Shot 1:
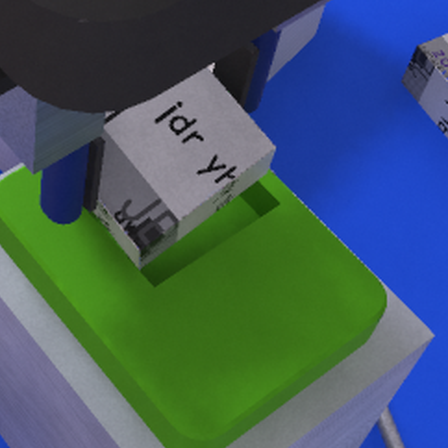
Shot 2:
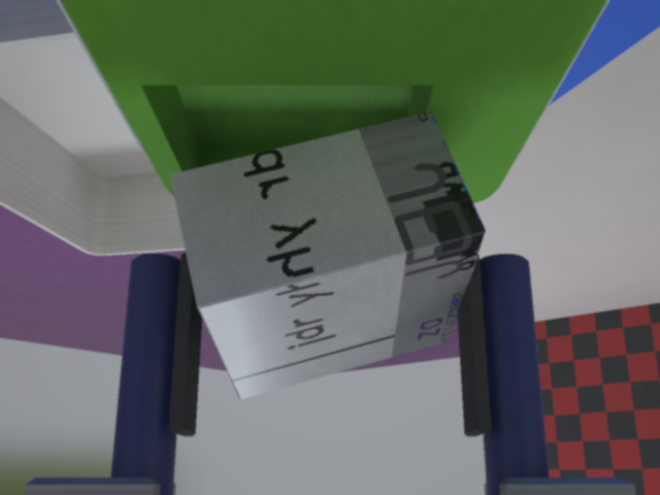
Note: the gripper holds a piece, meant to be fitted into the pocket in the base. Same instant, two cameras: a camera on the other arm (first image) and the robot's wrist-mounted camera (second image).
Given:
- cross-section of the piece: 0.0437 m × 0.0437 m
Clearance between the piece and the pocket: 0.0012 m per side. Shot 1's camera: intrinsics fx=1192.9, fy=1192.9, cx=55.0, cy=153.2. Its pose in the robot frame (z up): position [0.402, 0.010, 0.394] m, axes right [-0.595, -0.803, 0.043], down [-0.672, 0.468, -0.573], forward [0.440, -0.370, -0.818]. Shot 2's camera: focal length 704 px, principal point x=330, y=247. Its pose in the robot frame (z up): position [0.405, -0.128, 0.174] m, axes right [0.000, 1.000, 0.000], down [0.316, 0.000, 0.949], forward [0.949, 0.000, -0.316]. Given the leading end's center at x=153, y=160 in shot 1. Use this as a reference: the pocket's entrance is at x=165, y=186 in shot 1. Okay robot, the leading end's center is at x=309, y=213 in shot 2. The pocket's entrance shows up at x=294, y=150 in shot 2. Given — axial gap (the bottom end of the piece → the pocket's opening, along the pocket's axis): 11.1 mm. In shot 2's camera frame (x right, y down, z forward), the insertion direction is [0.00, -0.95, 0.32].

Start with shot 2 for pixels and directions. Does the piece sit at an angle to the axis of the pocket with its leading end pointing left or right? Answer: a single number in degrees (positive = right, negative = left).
-15
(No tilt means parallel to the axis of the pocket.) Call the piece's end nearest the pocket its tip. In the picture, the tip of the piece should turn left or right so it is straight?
right
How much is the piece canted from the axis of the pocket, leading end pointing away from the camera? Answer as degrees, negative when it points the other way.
+12
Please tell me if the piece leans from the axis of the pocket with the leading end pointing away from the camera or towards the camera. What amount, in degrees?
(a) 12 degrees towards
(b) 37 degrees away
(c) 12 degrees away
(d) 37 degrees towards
c
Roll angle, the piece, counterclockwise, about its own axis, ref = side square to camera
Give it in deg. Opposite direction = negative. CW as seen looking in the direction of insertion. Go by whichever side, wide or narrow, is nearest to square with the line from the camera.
-6
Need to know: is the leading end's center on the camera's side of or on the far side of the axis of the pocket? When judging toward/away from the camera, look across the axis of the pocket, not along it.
far side
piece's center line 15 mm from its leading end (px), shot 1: x=153, y=143
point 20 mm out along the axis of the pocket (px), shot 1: x=174, y=145
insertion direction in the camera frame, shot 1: [-0.04, 0.57, 0.82]
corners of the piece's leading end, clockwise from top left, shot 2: x=169, y=173, x=431, y=110, x=411, y=241, x=215, y=292
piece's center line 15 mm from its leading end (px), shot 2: x=331, y=281
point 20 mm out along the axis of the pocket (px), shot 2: x=292, y=251
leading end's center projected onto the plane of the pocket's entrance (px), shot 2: x=310, y=159
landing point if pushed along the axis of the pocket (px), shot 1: x=148, y=182
